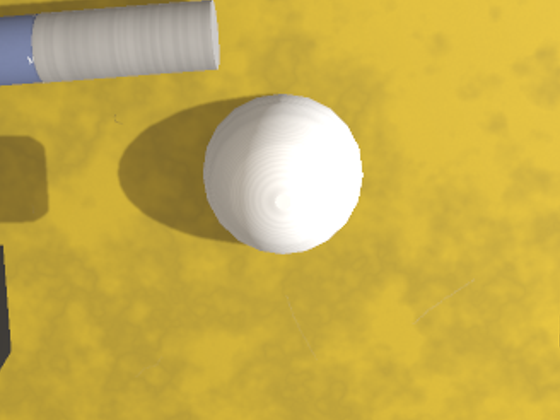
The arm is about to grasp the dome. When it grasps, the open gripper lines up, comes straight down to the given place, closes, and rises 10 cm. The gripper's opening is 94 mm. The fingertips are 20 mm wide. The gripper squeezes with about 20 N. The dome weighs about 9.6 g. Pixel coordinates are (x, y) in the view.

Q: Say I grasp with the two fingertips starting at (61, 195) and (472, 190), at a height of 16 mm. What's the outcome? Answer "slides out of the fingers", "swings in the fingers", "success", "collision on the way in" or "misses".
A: slides out of the fingers
